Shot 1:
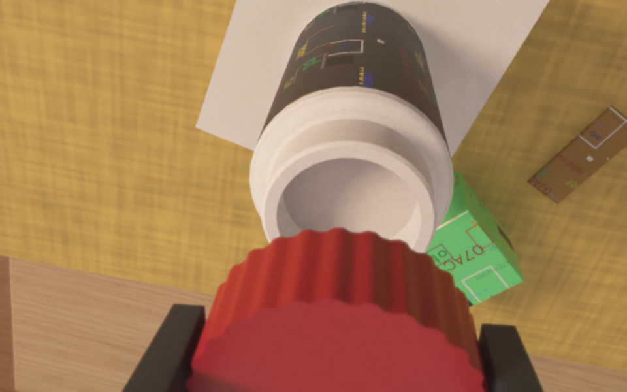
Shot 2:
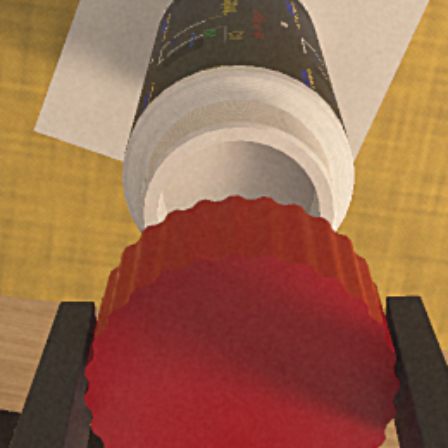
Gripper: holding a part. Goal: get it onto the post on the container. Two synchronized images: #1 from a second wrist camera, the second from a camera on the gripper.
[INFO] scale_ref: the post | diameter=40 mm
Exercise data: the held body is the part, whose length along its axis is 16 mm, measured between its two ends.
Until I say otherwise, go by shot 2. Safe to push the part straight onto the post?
Yes. It's lined up and straight, so push it straight on.
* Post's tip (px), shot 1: [347, 221]
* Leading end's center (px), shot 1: [340, 334]
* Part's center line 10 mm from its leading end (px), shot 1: [337, 379]
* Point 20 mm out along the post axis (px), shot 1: [344, 279]
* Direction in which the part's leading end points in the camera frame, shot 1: [0.09, -0.52, 0.85]
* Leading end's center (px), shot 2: [241, 321]
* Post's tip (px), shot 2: [239, 215]
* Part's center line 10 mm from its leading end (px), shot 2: [241, 362]
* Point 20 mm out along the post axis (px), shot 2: [239, 272]
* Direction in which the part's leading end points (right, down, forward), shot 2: [-0.01, -0.27, 0.96]
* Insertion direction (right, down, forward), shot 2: [-0.01, -0.27, 0.96]
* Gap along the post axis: 0.0344 m
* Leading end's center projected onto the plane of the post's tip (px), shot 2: [239, 213]
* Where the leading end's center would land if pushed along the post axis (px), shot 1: [347, 223]
